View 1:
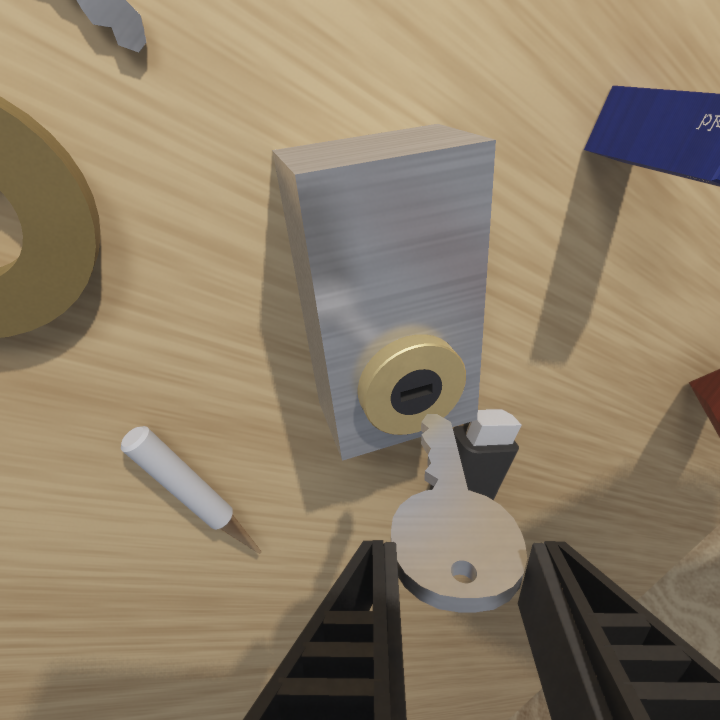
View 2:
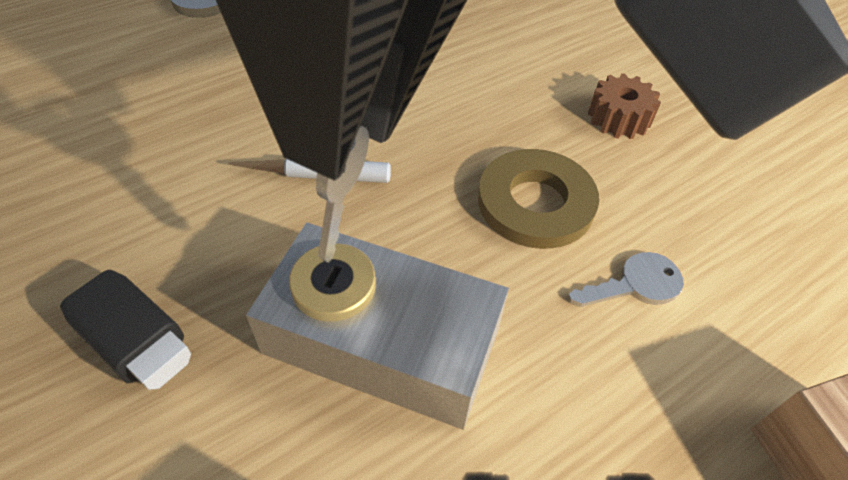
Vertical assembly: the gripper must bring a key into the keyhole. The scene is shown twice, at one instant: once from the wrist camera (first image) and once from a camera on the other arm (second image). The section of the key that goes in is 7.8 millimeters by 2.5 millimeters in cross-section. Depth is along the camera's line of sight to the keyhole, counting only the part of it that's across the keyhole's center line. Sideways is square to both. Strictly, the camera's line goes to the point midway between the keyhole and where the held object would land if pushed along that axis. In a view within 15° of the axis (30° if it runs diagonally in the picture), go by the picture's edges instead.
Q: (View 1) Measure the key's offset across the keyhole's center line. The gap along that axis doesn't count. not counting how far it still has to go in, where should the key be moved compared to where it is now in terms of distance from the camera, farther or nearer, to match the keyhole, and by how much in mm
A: nearer, 0.9 mm
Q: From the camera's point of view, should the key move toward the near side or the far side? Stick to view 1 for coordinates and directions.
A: Toward the near side.
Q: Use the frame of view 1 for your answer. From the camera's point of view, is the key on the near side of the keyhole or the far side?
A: The far side.
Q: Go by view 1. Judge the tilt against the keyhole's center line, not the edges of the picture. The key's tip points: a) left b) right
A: b
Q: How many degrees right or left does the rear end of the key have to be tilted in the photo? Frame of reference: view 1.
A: 14° right.
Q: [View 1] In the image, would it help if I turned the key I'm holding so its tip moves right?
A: No
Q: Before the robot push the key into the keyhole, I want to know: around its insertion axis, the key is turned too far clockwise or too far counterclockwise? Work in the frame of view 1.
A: Too far clockwise
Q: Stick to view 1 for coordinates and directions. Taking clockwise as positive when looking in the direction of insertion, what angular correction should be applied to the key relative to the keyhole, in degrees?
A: -5°
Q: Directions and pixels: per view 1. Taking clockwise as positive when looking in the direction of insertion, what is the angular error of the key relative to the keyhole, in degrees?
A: 5°
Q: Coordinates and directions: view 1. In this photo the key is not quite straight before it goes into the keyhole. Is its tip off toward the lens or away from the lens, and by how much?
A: Away from the lens, 13°
